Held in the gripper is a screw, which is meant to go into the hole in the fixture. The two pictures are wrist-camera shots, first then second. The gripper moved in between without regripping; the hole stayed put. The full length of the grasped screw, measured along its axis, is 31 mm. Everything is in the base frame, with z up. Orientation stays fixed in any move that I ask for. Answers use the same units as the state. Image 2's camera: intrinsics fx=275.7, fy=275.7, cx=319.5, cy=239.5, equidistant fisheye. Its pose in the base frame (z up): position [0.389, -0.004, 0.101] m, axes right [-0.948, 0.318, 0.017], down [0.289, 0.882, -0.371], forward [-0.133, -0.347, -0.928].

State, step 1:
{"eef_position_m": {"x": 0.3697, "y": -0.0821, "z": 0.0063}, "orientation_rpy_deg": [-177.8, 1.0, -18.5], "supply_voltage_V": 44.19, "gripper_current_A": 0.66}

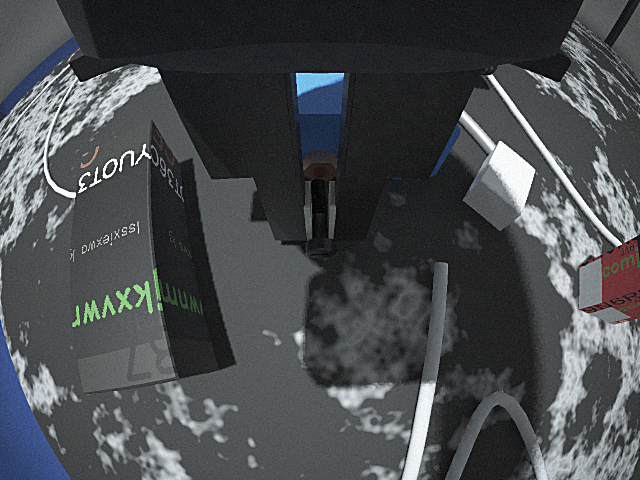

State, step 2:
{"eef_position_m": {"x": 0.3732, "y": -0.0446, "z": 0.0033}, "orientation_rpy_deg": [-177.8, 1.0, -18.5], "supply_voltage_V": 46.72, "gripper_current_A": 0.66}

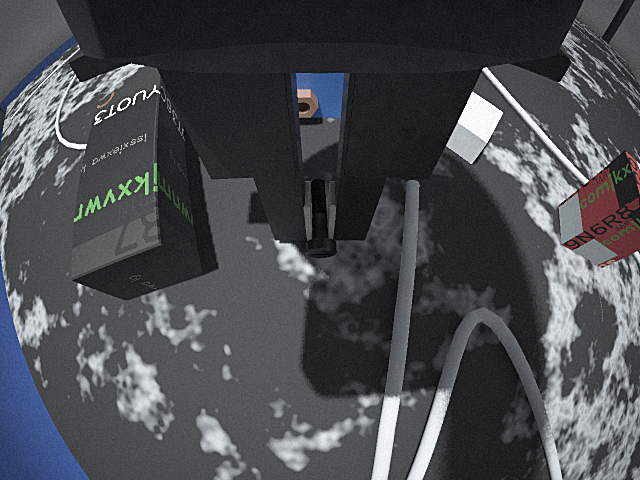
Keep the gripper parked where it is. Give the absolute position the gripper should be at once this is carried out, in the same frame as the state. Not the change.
{"x": 0.3732, "y": -0.0446, "z": 0.0033}
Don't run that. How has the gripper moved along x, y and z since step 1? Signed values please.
{"x": 0.0035, "y": 0.0375, "z": -0.0030}
